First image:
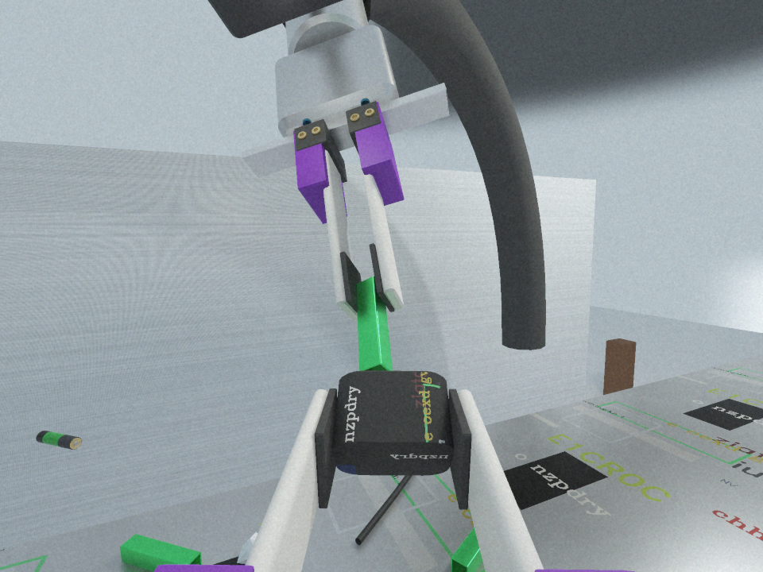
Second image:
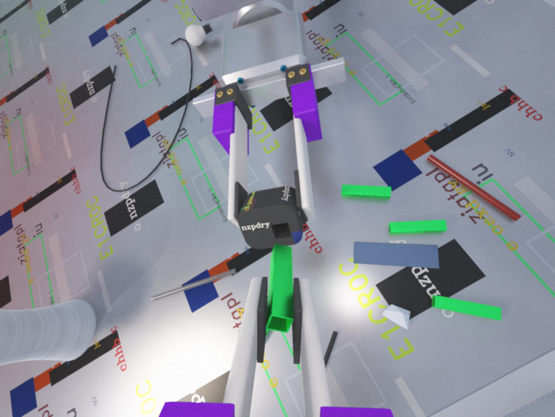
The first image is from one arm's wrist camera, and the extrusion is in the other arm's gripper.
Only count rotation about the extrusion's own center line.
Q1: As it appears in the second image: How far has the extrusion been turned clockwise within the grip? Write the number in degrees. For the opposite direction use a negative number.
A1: +13
